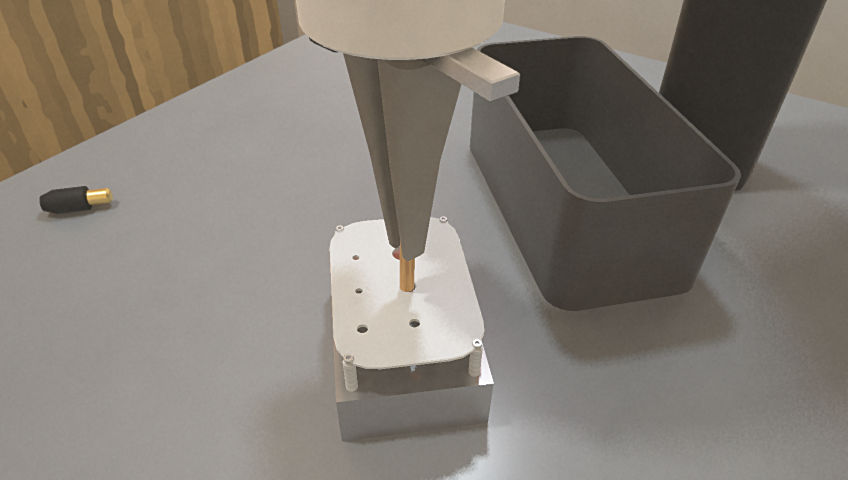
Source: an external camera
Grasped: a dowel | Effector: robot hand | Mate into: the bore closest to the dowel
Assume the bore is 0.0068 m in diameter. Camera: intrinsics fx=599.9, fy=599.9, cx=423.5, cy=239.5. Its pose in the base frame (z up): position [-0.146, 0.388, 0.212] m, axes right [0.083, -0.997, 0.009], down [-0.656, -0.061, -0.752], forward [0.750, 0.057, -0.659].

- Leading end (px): (406, 286)
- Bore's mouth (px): (407, 286)
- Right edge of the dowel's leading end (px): (414, 286)
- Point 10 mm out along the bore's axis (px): (407, 269)
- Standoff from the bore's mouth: 0.3 mm
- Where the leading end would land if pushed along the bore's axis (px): (406, 286)
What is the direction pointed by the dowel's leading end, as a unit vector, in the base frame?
[0.02, 0.03, -1.00]
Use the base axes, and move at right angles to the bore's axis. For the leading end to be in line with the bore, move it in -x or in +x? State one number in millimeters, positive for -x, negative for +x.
-0.5
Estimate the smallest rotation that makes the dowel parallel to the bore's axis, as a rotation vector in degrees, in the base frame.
[-1, 1, 0]
